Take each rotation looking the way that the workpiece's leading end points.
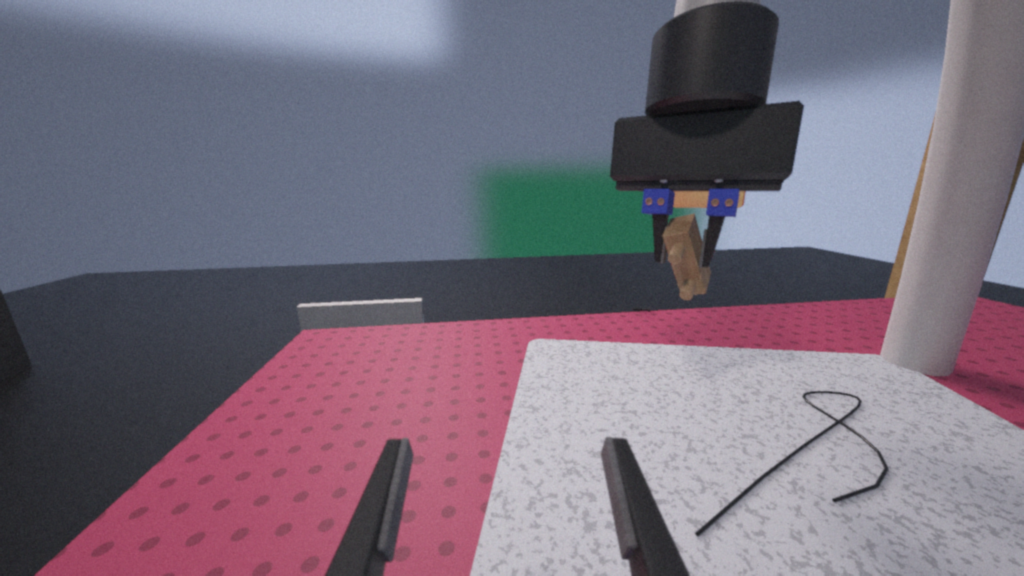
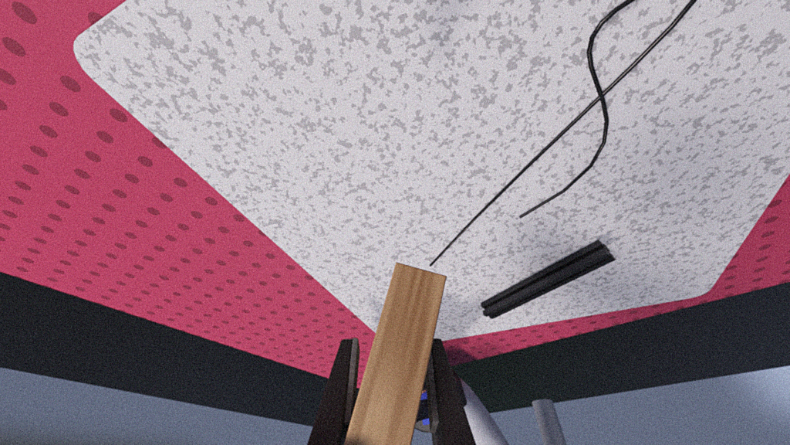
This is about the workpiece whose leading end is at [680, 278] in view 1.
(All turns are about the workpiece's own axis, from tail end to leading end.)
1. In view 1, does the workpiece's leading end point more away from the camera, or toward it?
toward
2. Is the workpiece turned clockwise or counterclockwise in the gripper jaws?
clockwise
